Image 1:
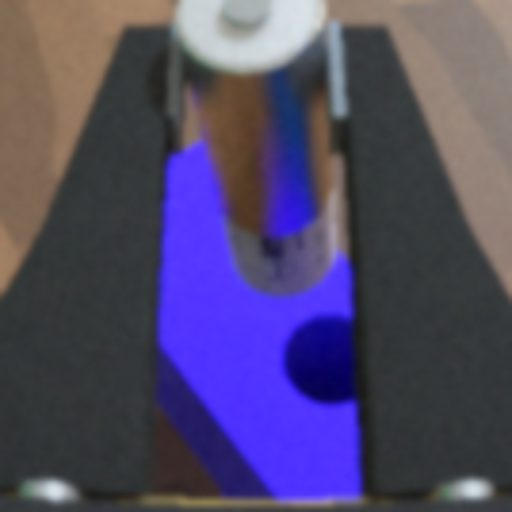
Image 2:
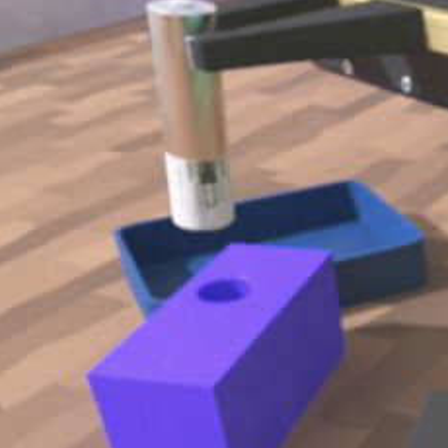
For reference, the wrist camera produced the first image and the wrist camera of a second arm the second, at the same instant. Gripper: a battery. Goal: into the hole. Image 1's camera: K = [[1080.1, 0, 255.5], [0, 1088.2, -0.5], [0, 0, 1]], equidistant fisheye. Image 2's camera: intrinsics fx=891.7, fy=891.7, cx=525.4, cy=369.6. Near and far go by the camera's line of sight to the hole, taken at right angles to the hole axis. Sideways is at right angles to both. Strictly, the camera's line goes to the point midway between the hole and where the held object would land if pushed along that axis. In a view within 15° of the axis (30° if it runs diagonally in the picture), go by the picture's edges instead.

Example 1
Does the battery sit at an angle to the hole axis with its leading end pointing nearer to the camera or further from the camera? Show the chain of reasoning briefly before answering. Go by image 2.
If it were straight, the battery would be seen about 69° from end-on
It's seen about 66° from end-on
Its upper end leans 69 - 66 = 3° nearer to the camera, so its leading end points further from the camera
Answer: further
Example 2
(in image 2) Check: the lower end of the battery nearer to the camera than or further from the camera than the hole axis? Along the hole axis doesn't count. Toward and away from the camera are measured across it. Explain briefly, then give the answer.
Image 2: leading end at [204, 218], hole at [226, 289]
Image 1: leading end at [283, 250], hole at [331, 359]
Let g be the gap along the axis, d the offset away from image 2's camera, and s the offset to the right in image 2
s ≈ -1.8 mm
In image 2 it looks 23.3 mm out along the axis: 0.9 g + 0.43 d = 23.3
In image 1 it looks -10.8 mm across the axis (right is positive): 0.97 d - 0.22 s = -10.8
Solving: g = 31.4 mm, d = -11.5 mm
Answer: nearer
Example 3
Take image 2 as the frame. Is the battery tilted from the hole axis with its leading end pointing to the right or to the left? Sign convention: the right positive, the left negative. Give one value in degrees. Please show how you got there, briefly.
Leading end at [204, 218]
50 mm back along its center line: [187, 59]
If it were straight, that would be at [168, 58]
The difference has a component of 18.1 px to the right
At about 3.62 px/mm, that's 18.1 / 3.62 = 5.0 mm
Its upper end leans asin(5.0 / 50) = 6° that way, so its leading end points to the left
Answer: -6
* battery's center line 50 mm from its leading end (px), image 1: [258, 81]
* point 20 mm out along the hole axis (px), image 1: [338, 312]
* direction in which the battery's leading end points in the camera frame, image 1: [0.09, 0.64, 0.77]
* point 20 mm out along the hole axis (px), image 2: [214, 237]
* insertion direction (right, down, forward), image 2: [0.01, 0.84, 0.54]
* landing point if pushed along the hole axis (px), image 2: [223, 304]
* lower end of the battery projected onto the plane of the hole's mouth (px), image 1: [280, 332]
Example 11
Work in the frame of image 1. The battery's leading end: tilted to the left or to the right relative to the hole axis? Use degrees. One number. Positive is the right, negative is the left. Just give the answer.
5
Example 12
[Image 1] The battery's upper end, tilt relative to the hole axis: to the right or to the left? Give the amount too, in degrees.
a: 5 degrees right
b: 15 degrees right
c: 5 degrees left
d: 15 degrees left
c
